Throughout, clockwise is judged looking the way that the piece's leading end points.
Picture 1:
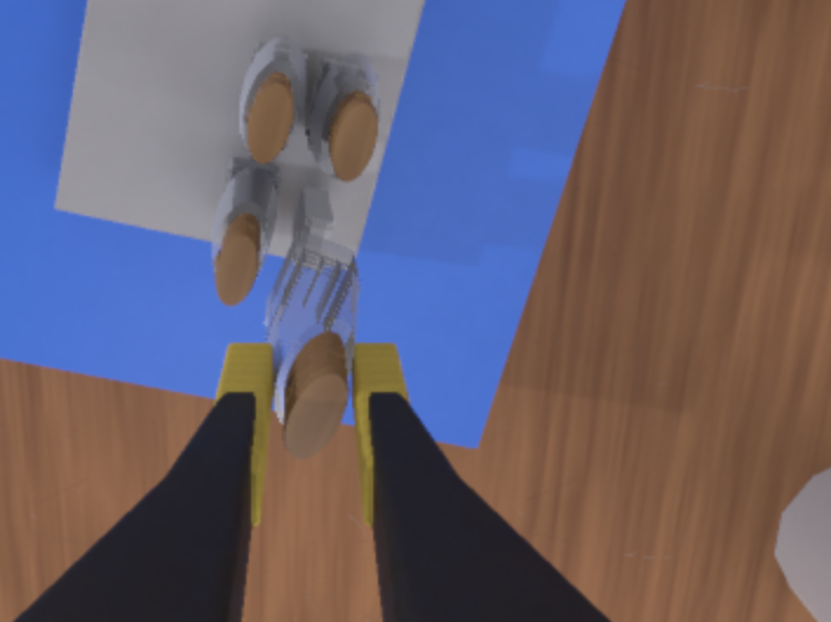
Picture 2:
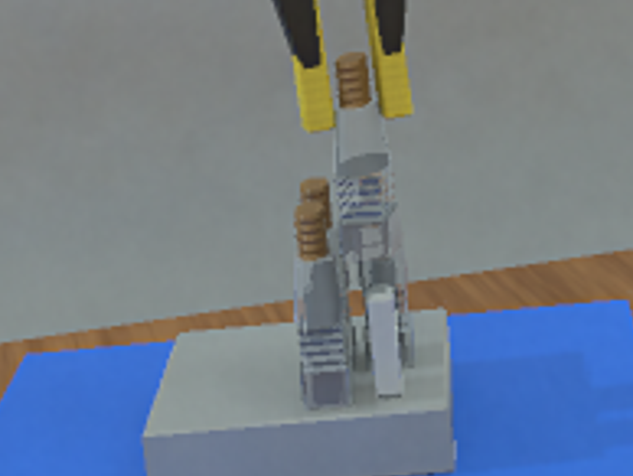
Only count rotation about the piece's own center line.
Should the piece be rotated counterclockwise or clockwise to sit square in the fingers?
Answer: Counterclockwise
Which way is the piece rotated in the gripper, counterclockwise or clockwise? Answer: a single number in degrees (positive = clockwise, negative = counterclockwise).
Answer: 23
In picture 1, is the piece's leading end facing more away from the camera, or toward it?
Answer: Away
